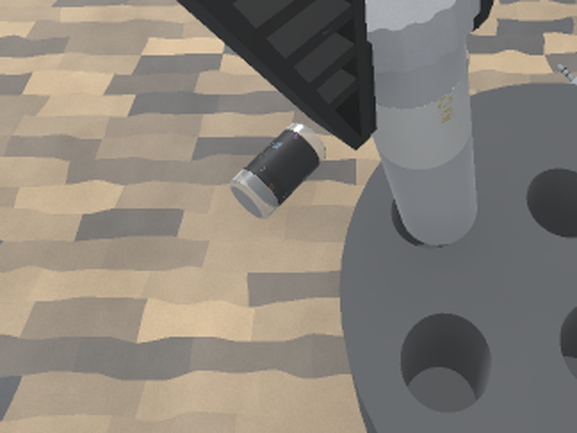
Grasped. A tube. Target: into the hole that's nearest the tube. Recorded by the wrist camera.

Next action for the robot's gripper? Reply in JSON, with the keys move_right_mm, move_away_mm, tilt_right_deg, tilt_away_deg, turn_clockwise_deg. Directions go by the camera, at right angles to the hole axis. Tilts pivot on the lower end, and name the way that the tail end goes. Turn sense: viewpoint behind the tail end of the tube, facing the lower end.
{"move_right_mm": -3.1, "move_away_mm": 3.5, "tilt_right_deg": 6, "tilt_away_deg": 8, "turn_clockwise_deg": 0}
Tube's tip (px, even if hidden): (438, 207)
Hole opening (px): (429, 211)
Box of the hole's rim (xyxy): [391, 177, 468, 248]
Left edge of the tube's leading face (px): (404, 206)
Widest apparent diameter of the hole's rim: 77 px
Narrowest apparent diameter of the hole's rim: 70 px
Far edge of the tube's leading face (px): (439, 175)
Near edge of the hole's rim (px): (427, 248)
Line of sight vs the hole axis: 28 degrees
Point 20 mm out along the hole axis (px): (430, 182)
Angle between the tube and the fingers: 10 degrees
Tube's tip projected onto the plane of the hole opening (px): (437, 220)
